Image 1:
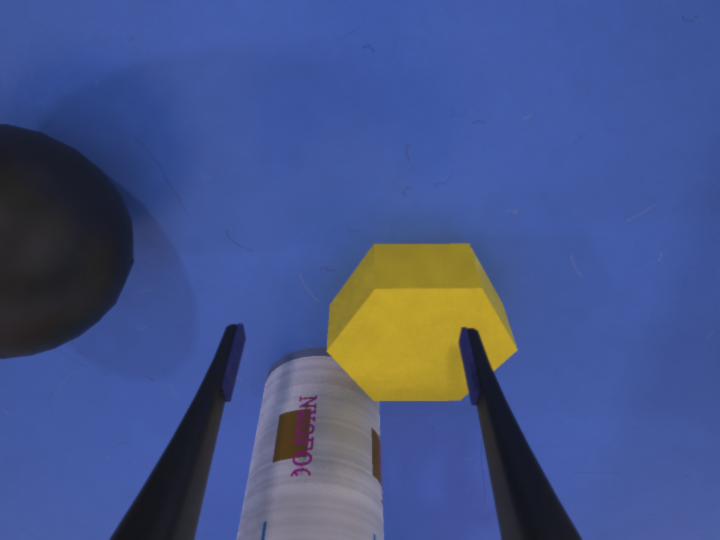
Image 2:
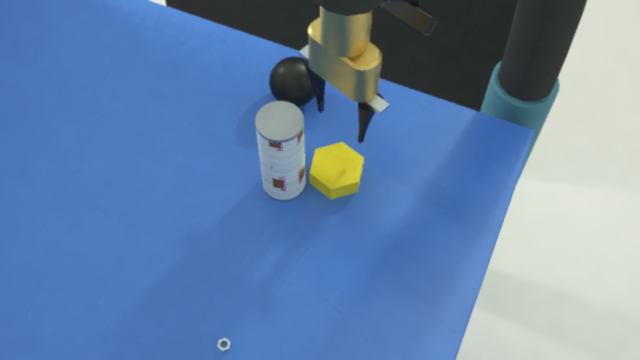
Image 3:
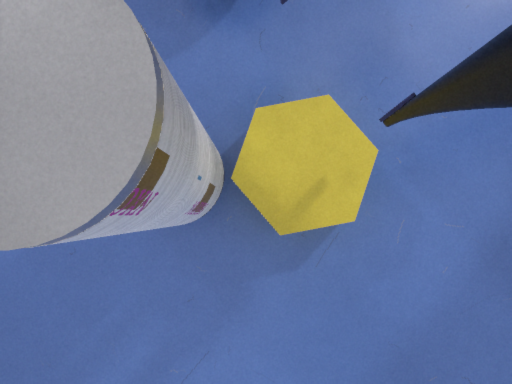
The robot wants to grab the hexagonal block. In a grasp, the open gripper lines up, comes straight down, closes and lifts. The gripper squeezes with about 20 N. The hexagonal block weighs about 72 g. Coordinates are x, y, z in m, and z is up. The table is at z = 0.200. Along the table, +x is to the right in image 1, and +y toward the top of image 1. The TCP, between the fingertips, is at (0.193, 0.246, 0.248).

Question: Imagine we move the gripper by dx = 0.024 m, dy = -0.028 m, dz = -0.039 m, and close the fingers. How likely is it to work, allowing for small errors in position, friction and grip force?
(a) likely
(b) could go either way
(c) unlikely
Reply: c

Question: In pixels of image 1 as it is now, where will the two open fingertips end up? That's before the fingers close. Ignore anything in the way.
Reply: (337, 306) and (497, 309)
